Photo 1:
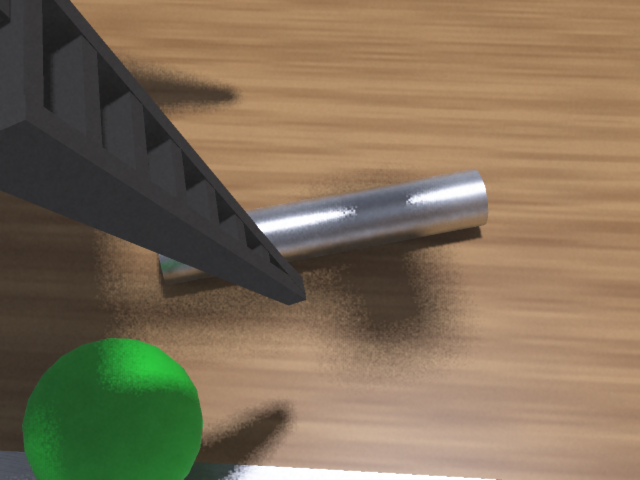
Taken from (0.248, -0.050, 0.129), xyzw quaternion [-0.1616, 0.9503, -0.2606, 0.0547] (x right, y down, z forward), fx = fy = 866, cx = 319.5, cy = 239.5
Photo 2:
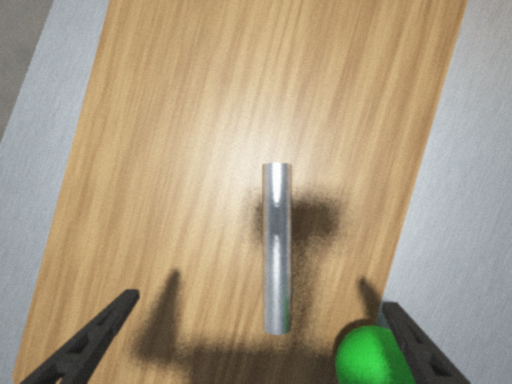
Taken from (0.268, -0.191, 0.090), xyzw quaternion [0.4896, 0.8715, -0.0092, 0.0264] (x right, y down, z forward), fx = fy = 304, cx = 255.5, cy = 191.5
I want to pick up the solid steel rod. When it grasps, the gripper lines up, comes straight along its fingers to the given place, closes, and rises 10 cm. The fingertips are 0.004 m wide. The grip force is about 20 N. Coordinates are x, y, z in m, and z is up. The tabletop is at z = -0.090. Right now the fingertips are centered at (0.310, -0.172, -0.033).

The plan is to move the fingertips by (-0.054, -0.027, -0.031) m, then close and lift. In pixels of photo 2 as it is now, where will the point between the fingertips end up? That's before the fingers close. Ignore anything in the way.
(270, 159)

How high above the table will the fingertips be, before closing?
0.026 m

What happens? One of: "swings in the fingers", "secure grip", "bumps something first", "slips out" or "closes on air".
closes on air

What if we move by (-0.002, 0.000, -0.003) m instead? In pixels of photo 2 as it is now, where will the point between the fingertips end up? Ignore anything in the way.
(261, 292)
